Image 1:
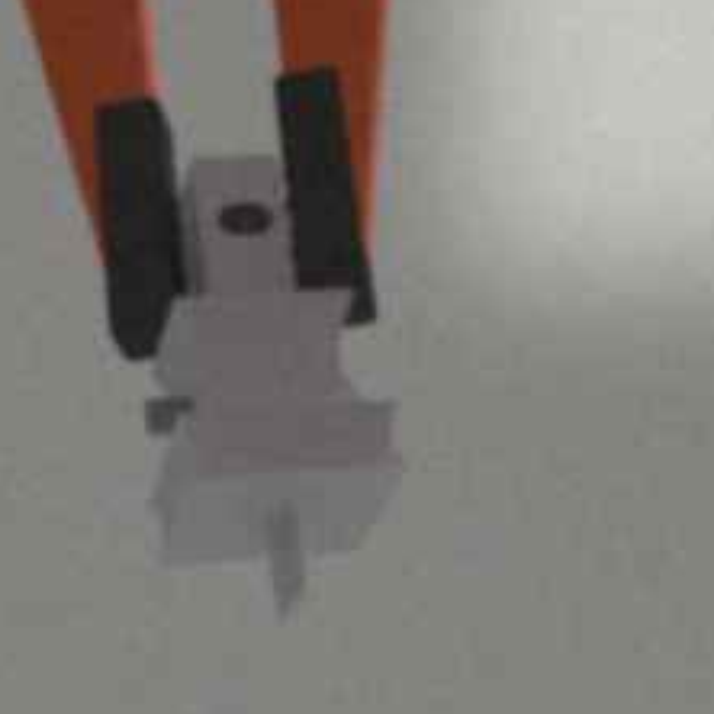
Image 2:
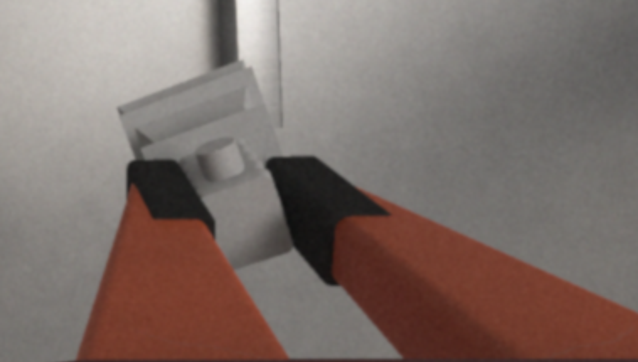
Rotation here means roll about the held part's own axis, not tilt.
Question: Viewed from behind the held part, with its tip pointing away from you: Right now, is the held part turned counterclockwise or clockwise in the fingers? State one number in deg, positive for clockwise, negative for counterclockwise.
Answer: -20

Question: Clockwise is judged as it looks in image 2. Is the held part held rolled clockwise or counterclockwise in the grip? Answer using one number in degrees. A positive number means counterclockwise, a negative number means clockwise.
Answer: 20

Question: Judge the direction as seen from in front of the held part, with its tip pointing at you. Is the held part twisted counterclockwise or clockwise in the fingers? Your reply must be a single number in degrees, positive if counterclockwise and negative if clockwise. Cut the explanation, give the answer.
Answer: -20

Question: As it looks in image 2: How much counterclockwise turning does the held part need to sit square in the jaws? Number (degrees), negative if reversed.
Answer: -20
